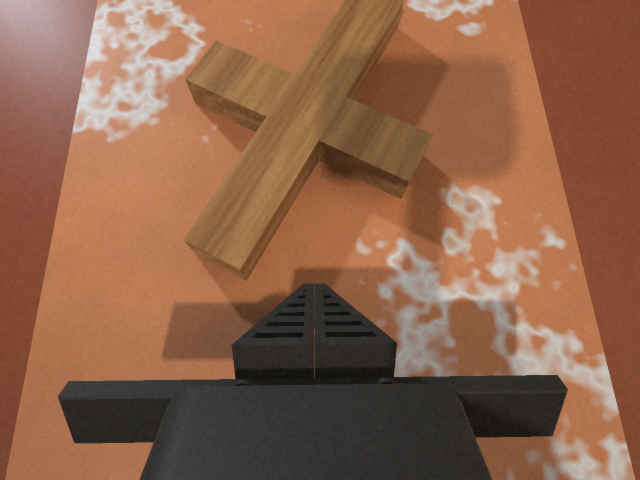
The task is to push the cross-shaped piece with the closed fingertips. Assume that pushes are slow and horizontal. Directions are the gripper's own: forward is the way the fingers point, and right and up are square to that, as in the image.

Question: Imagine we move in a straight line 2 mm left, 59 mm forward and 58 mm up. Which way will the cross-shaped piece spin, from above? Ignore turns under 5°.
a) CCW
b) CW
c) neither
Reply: c

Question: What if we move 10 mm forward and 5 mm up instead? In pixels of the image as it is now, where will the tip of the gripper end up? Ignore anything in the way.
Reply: (314, 277)

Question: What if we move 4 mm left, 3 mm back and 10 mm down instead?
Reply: (301, 331)
